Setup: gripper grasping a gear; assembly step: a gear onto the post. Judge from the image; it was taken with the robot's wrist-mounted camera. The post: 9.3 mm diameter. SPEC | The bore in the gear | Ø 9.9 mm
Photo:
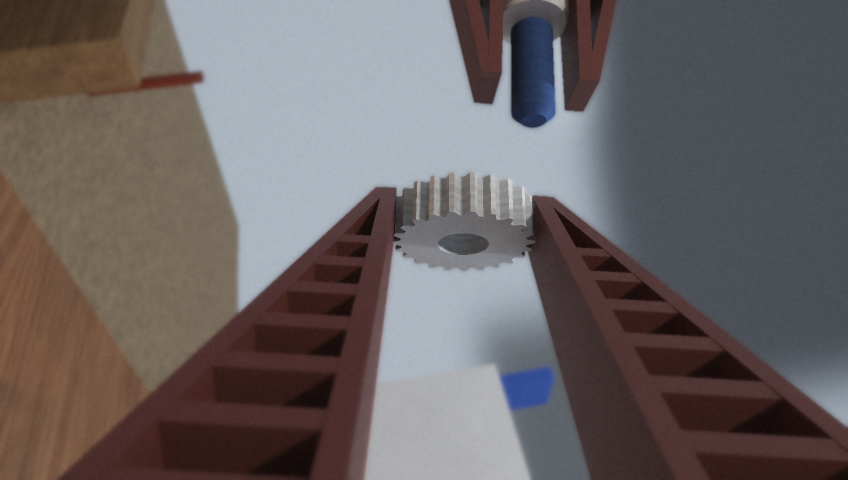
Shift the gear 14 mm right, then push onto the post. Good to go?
Yes. It's already straight, so go ahead.
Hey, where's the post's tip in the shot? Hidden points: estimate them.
(533, 121)
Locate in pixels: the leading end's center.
(463, 207)
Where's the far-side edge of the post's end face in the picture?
(532, 128)
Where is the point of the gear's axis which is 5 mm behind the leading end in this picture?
(463, 230)
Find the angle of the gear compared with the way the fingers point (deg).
41
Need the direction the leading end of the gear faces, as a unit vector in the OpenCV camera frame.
[0.03, -0.90, 0.43]
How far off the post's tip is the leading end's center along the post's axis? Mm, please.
20 mm
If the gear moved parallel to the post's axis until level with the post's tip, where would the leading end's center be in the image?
(465, 123)
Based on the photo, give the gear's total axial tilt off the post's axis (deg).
3
